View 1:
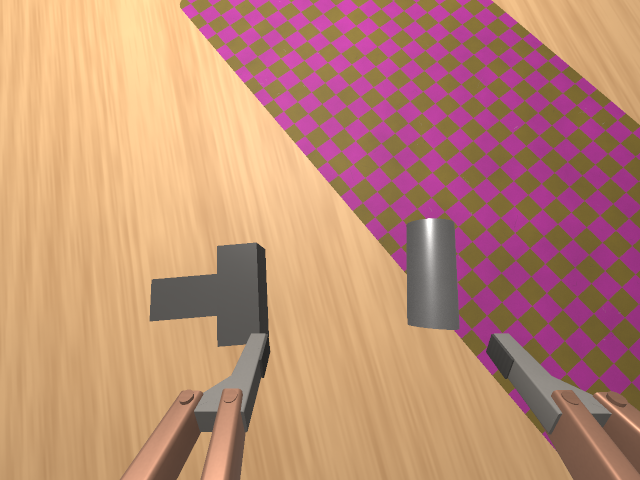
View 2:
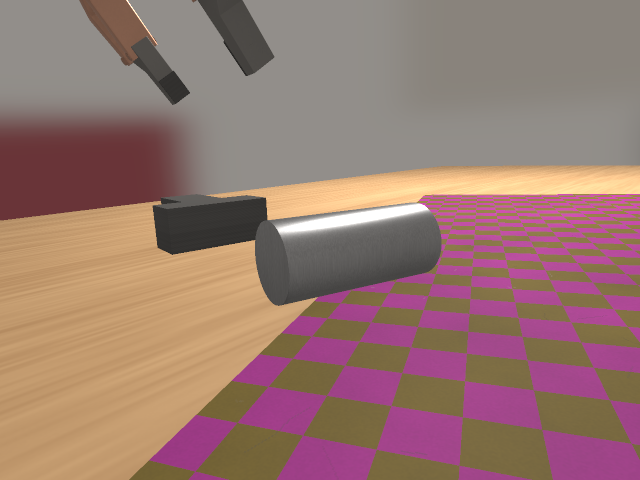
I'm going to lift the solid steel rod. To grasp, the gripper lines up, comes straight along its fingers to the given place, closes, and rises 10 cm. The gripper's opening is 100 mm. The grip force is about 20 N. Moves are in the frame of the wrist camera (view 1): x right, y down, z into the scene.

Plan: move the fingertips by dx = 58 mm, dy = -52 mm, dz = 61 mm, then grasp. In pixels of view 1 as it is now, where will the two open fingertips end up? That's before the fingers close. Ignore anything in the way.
(370, 233) and (516, 232)

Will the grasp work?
No

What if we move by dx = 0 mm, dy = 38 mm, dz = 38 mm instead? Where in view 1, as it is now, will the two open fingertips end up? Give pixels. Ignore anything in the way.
(281, 380) and (448, 381)

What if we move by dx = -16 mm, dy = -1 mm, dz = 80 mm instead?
(268, 301) and (399, 300)

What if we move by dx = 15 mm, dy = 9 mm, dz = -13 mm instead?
(300, 378) and (547, 378)

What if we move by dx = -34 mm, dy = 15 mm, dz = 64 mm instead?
(237, 328) and (380, 327)
